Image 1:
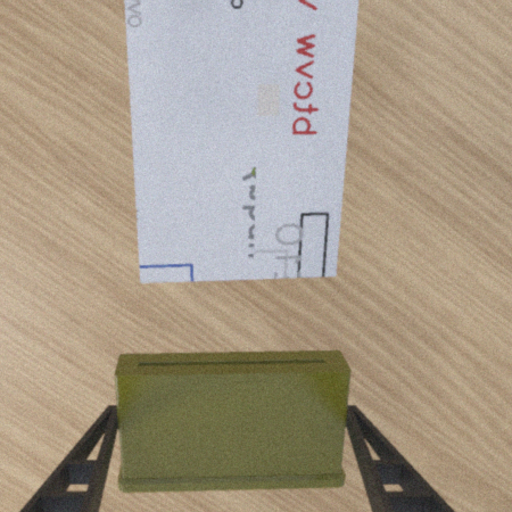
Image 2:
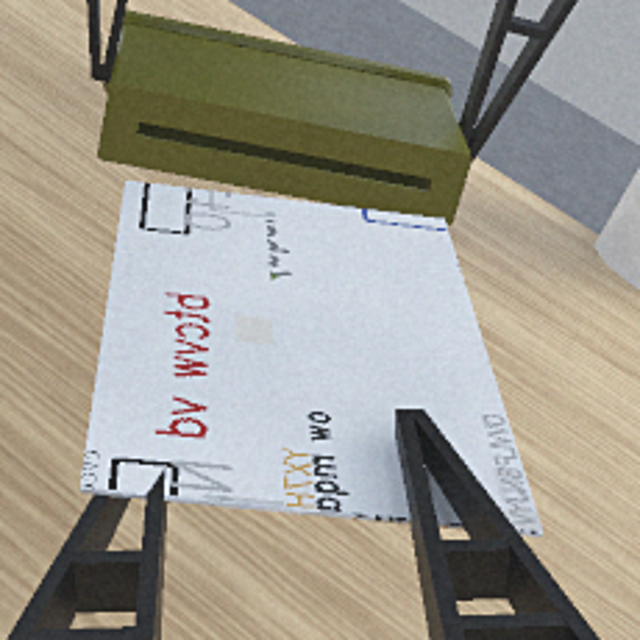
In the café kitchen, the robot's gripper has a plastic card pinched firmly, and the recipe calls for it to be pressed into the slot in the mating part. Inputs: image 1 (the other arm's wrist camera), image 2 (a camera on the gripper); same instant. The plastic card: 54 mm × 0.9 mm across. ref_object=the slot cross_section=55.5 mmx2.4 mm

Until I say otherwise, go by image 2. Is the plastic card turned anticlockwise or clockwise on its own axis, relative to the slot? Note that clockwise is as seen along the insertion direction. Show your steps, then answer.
Across its tip, its midline runs from (133, 183) to (435, 219)
Matched to the slot, that would run from (135, 172) to (433, 229)
So it's rolled about 4° anticlockwise
=> Anticlockwise

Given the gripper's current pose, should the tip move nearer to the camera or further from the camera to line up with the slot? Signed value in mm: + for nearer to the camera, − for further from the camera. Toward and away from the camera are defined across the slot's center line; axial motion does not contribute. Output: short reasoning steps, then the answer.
Image 2: tip at (286, 201), slot at (286, 157)
Image 1: tip at (239, 279), slot at (232, 362)
Let g be the gap along the axis, d the offset away from image 2's camera, and s the offset to the right in image 2
s ≈ -0.6 mm
In image 2 it looks 7.4 mm out along the axis: 0.39 g + 0.92 d = 7.4
In image 1 it looks 22.7 mm out along the axis: 0.9 g + 0.4 d - 0.16 s = 22.7
Solving: g = 26.5 mm, d = -3.2 mm
=> -3.2

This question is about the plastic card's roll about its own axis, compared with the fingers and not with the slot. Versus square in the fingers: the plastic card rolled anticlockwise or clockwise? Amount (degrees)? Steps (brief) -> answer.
Across its tip, its midline runs from (133, 183) to (435, 219)
Square in the fingers, that would run from (133, 204) to (438, 198)
So it's rolled about 9° clockwise
=> 9° clockwise
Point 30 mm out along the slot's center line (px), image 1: (233, 264)
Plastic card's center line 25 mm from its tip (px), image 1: (240, 186)
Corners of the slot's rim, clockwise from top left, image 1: (138, 362), (323, 359), (325, 362), (138, 365)
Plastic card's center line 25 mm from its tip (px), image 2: (293, 270)
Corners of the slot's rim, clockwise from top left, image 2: (138, 122), (431, 179), (428, 191), (136, 134)
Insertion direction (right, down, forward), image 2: [-0.05, -0.46, 0.88]
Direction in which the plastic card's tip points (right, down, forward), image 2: [-0.05, -0.46, 0.88]
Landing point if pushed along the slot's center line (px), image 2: (281, 141)
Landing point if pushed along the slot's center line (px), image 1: (238, 366)
